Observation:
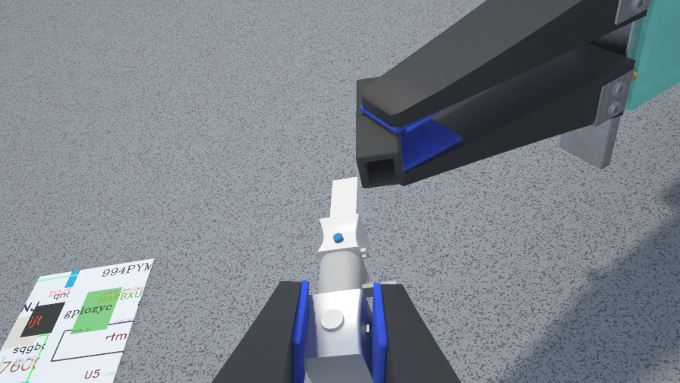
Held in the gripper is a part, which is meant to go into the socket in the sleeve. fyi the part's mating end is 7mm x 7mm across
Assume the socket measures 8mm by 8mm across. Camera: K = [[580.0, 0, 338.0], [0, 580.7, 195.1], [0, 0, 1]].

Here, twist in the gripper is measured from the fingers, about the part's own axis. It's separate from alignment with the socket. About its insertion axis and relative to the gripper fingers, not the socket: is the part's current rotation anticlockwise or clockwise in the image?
anticlockwise
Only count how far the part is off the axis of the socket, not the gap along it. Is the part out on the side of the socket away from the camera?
Yes
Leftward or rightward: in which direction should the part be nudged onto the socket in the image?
Rightward
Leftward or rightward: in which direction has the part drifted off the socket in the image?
Leftward
